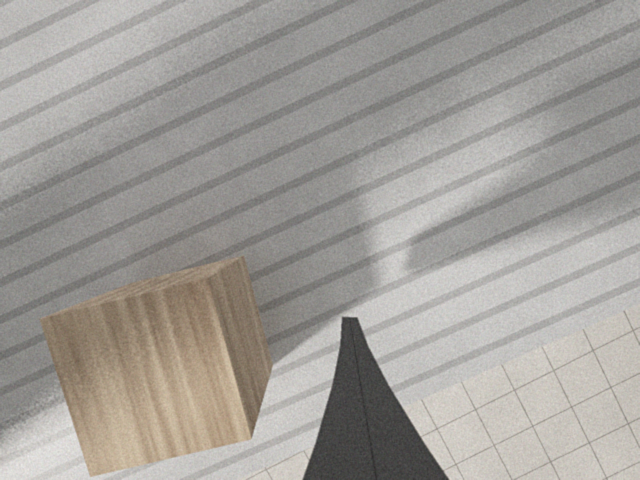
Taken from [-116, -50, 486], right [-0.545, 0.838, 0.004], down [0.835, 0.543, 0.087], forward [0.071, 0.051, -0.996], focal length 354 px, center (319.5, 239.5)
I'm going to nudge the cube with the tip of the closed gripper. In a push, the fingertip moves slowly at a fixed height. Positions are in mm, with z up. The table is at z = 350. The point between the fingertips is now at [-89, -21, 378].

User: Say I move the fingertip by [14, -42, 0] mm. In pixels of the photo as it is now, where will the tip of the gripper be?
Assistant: [212, 295]

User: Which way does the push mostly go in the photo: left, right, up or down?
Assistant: left

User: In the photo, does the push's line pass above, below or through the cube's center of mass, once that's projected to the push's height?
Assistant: Above it

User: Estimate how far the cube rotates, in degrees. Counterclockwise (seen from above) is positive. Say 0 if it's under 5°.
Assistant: 13

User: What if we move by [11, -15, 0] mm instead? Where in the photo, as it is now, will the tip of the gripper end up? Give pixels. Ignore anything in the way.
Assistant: [287, 334]

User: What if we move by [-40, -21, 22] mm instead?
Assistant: [374, 178]

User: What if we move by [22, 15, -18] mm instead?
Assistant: [344, 384]

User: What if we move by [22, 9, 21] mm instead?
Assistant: [336, 447]
